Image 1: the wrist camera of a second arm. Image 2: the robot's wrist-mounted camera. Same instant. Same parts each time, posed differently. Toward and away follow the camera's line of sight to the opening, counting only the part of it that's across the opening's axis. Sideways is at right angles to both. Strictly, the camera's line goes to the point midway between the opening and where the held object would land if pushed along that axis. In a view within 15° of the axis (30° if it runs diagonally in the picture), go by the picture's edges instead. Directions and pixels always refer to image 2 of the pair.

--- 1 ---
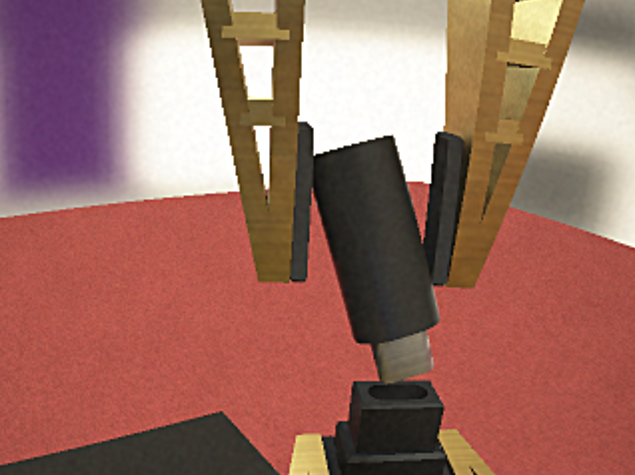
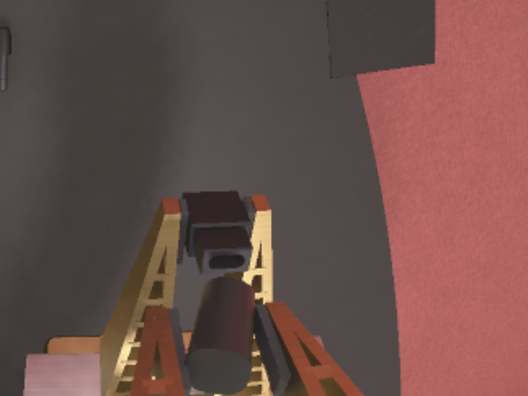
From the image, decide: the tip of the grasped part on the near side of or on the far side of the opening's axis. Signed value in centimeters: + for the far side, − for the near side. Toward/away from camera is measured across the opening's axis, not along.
0.25
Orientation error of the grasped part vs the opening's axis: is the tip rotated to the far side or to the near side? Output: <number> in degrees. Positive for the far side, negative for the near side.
18
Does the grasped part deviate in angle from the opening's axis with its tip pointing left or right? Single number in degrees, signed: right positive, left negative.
12
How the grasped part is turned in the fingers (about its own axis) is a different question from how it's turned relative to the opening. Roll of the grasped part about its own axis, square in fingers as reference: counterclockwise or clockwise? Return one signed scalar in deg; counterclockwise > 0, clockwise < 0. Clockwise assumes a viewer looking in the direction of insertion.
-2
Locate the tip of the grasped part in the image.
(229, 283)
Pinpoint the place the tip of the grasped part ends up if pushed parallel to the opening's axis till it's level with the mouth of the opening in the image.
(225, 270)
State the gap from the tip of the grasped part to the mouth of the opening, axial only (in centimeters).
0.46 cm

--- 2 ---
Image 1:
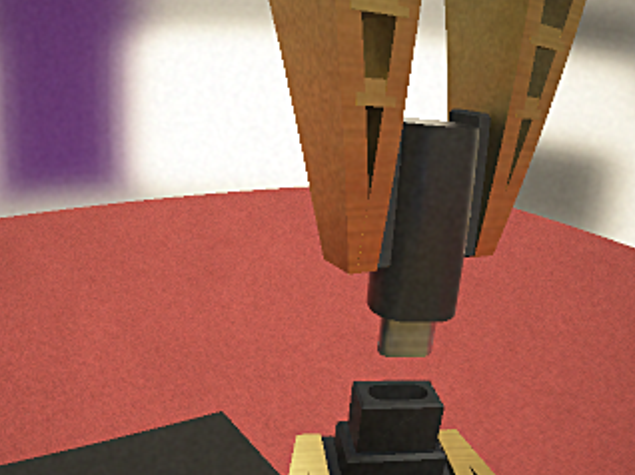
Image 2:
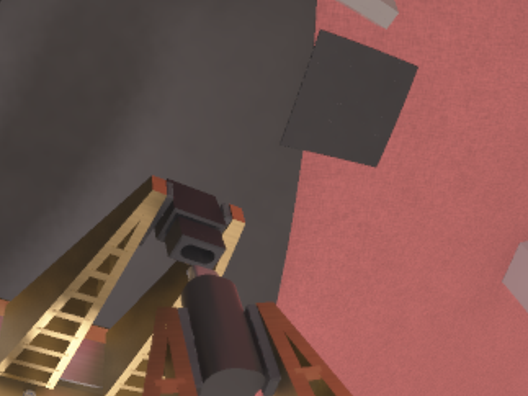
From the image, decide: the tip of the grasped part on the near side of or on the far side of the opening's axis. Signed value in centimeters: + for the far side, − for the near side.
0.00
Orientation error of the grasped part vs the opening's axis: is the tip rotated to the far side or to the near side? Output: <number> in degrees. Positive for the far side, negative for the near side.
0
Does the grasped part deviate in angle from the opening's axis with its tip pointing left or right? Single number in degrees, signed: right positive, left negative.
0
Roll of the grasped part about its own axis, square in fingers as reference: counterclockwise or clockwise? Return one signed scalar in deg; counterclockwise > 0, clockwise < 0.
-22
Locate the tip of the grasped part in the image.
(202, 272)
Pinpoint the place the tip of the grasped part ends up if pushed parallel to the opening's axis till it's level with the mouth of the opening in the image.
(197, 254)
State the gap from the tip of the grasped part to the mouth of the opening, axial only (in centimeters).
0.66 cm

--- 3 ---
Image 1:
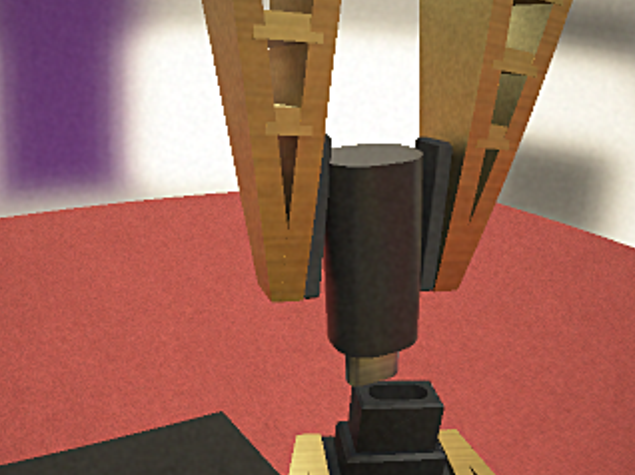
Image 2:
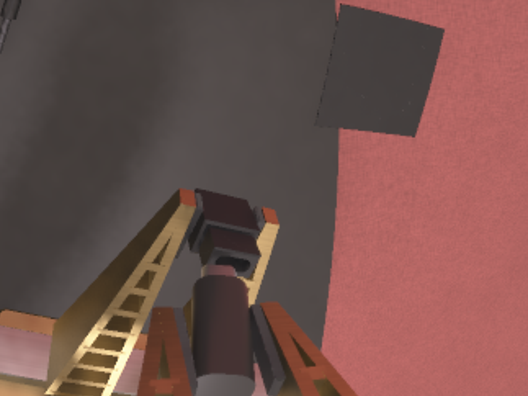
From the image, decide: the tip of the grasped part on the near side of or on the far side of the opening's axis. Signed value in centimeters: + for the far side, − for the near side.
-0.24
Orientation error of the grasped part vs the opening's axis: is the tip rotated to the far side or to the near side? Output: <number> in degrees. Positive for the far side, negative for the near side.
0
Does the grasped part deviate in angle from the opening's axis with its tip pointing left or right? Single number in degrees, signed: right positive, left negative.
9
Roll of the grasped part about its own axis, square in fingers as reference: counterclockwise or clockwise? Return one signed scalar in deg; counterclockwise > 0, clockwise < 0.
0
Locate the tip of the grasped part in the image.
(218, 269)
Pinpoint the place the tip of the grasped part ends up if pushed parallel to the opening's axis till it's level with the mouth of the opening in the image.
(216, 261)
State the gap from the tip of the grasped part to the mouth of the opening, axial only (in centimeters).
0.29 cm

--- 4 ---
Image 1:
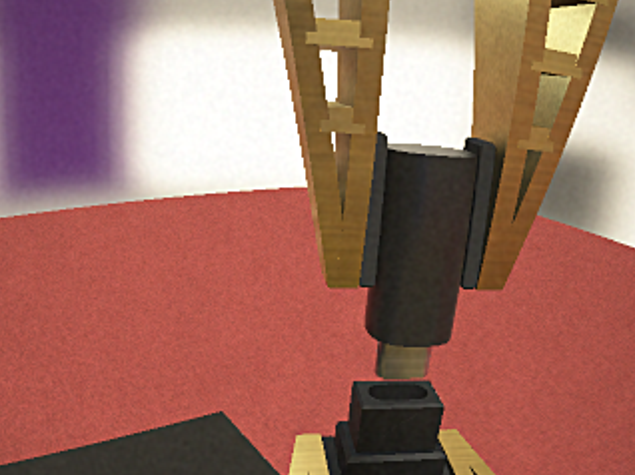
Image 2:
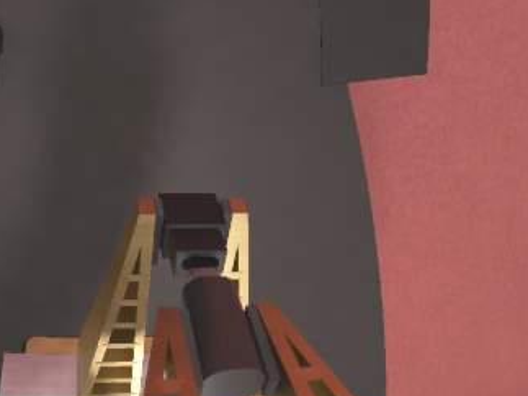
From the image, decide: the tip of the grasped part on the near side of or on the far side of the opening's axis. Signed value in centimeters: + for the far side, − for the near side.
0.00
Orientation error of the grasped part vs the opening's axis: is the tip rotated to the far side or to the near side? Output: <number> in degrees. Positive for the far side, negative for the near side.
0
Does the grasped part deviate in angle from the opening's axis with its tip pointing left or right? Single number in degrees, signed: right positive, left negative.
0
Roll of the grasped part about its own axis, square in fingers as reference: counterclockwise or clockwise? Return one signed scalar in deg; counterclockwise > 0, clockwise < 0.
0
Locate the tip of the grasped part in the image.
(202, 272)
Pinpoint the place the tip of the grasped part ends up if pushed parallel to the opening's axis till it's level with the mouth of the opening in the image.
(200, 264)
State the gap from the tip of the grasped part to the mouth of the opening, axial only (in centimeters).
0.31 cm

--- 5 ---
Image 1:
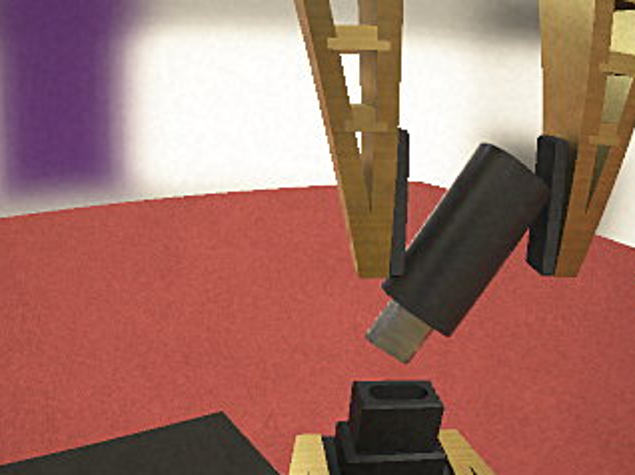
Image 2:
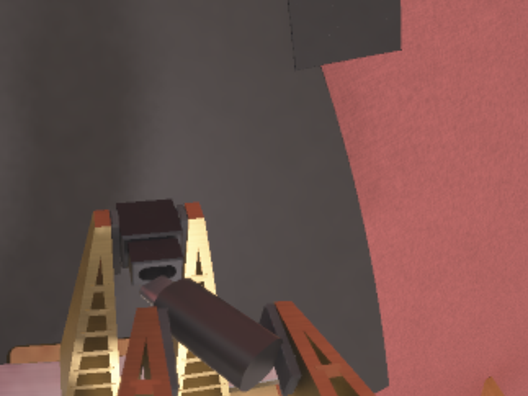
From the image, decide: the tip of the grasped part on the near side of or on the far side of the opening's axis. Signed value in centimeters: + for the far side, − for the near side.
-0.22
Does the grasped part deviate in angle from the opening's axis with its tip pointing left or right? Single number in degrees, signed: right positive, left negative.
-32
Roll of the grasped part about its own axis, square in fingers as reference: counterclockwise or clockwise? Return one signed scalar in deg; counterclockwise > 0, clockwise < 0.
4
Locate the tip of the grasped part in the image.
(152, 285)
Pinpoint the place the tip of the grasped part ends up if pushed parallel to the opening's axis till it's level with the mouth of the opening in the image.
(148, 268)
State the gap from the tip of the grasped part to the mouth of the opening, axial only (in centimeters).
0.60 cm

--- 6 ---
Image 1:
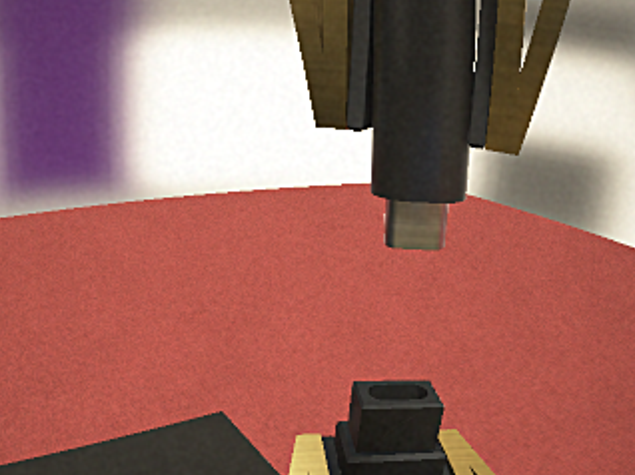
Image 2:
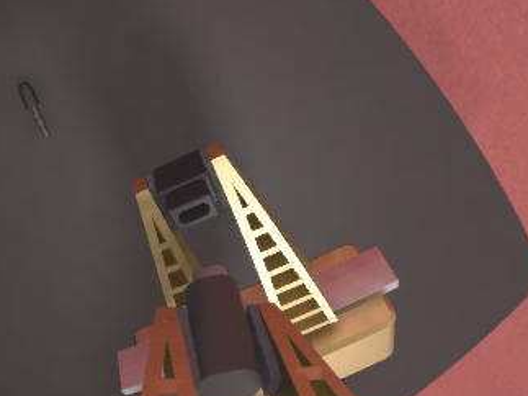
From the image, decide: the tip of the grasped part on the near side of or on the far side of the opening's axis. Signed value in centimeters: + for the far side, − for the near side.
0.12
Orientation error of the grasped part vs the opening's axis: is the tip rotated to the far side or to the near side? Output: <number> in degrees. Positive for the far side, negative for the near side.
-1
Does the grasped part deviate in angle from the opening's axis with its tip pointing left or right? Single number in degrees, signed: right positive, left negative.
3
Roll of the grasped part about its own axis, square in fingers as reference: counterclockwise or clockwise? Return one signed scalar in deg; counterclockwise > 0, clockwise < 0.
16
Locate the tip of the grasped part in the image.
(207, 272)
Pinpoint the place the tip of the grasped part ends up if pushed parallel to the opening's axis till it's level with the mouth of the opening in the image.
(192, 218)
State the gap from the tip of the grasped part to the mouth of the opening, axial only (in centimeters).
2.26 cm
